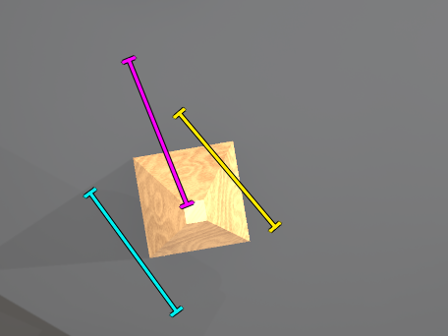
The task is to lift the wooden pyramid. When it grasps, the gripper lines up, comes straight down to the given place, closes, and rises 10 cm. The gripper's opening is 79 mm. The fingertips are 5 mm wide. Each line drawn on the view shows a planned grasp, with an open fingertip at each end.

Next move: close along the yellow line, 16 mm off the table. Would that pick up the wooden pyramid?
No.
